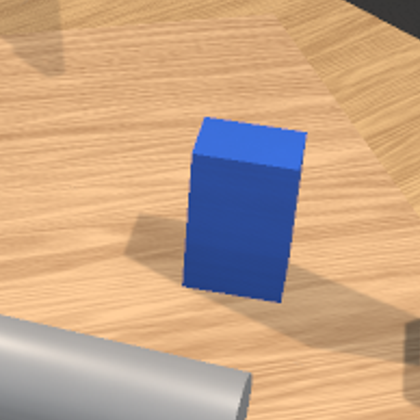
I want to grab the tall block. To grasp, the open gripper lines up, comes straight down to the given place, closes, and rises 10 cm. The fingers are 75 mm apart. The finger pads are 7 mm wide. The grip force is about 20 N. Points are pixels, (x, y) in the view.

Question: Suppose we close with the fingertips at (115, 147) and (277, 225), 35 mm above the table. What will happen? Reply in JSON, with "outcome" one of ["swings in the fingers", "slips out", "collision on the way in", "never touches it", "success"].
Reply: {"outcome": "collision on the way in"}
